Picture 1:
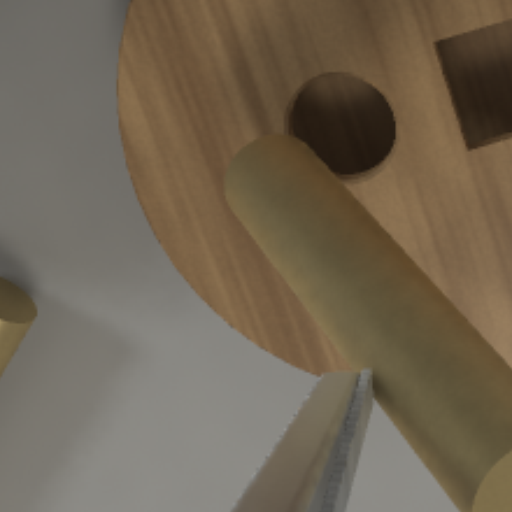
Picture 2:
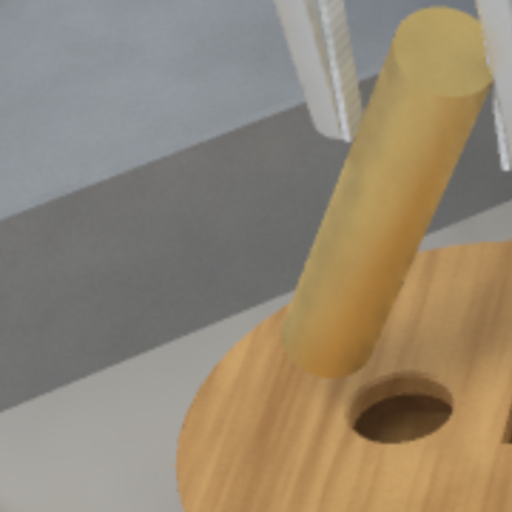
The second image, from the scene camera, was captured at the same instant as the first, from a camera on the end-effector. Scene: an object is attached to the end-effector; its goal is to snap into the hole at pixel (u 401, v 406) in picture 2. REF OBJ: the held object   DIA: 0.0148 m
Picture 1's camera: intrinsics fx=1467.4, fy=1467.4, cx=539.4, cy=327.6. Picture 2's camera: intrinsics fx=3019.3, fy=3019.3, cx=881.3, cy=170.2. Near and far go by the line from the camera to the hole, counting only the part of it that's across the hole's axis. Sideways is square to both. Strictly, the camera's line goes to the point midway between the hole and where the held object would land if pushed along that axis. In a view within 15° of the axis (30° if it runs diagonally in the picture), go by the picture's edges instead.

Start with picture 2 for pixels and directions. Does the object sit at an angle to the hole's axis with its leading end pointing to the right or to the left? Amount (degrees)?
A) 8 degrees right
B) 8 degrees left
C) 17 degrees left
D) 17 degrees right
C

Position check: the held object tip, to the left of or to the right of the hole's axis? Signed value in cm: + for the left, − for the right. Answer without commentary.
0.93

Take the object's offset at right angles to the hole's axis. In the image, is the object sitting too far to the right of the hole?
No

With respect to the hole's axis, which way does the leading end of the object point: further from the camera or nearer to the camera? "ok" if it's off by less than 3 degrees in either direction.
further

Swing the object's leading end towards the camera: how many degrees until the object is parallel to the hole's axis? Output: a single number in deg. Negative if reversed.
26
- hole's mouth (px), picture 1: (341, 129)
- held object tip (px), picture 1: (272, 180)
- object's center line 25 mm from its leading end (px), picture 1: (335, 256)
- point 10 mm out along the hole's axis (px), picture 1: (333, 144)
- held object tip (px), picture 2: (328, 337)
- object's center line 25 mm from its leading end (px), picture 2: (360, 258)
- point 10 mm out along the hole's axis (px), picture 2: (392, 358)
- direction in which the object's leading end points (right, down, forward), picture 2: [-0.34, 0.52, 0.78]
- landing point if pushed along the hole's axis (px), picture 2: (342, 412)
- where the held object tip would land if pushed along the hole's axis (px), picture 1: (289, 154)
